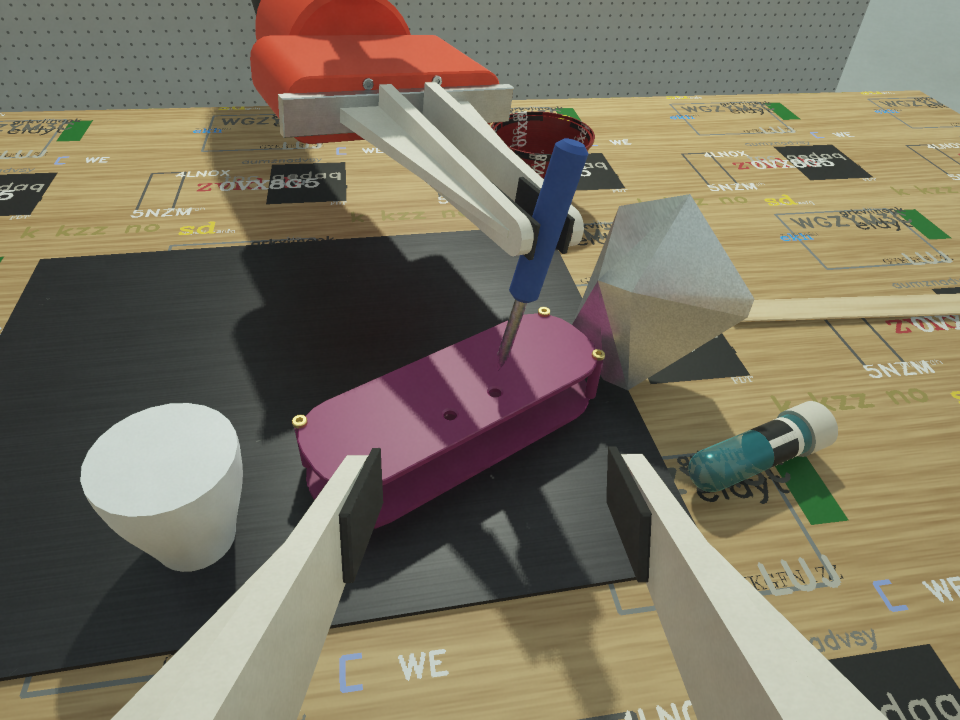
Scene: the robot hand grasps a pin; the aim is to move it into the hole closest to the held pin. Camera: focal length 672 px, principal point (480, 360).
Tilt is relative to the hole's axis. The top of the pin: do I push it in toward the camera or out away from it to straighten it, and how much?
In toward the camera, 9 degrees
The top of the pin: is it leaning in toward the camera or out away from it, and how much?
Out away from the camera, 9 degrees
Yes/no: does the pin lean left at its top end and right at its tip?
no
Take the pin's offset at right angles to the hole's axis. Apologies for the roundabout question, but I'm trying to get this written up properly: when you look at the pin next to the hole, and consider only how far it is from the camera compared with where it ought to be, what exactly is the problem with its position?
It's too far from the camera
